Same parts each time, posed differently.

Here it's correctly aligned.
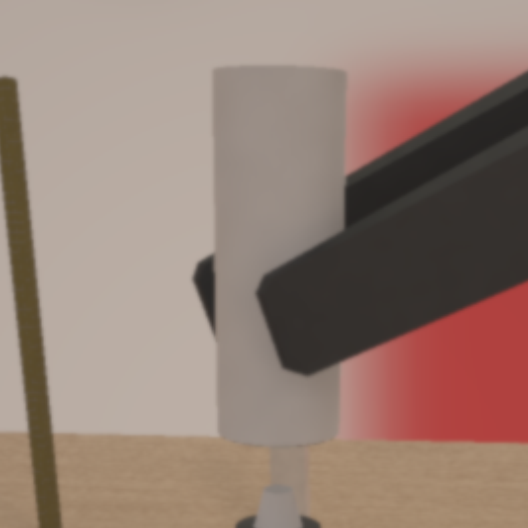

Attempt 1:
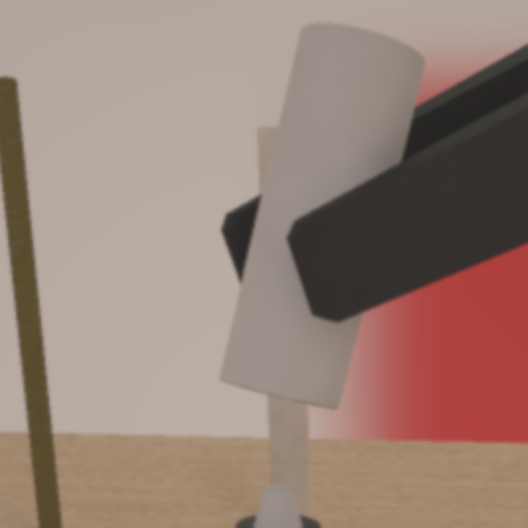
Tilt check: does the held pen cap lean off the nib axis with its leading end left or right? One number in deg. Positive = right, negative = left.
-13

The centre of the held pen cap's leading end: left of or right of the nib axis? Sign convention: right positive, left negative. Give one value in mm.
0.1

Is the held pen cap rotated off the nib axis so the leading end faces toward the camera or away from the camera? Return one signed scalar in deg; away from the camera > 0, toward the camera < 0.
-9
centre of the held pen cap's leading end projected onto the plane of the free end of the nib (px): (278, 488)

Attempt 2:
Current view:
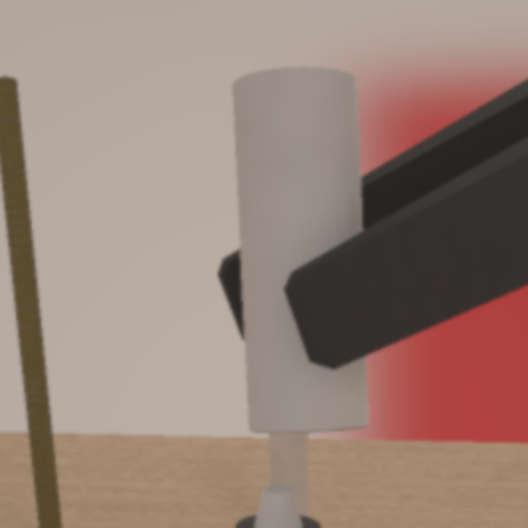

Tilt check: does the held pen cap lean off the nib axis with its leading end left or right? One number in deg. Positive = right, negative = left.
3

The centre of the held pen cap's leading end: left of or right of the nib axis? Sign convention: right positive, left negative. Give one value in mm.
4.3

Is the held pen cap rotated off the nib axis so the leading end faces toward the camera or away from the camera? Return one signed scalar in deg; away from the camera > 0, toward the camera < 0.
-10
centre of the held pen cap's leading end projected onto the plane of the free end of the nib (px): (308, 484)

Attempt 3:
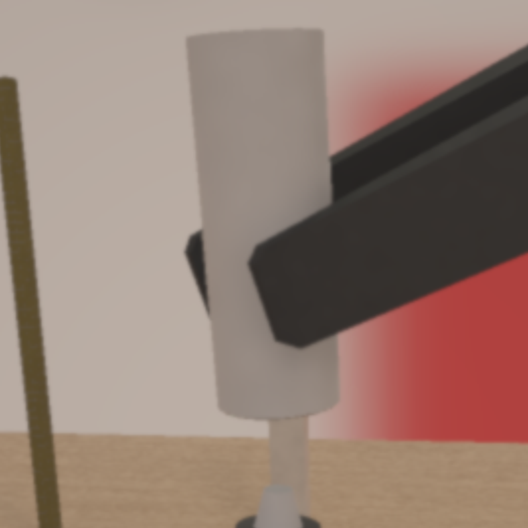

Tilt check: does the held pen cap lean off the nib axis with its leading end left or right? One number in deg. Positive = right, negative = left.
4

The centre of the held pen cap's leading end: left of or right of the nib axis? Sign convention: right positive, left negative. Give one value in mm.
0.1

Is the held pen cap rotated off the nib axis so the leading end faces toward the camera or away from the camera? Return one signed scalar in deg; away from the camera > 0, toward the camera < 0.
3
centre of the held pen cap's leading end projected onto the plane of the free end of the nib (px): (278, 488)

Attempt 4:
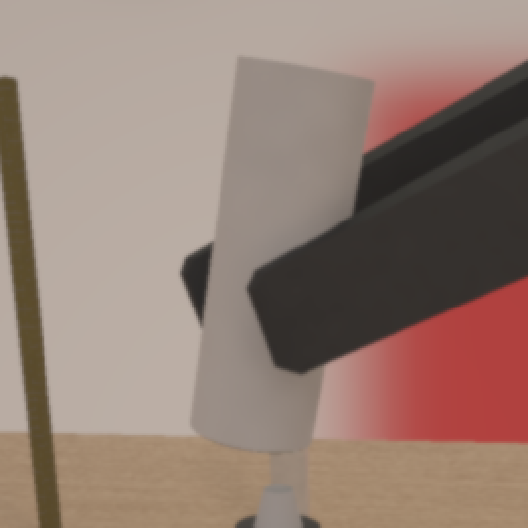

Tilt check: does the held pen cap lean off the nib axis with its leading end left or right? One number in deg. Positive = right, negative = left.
-9

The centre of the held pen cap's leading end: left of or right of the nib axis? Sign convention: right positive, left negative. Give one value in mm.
-3.8

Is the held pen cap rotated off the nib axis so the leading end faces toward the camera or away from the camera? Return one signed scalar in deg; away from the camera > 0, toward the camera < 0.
3
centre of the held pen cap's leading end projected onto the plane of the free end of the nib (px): (251, 493)
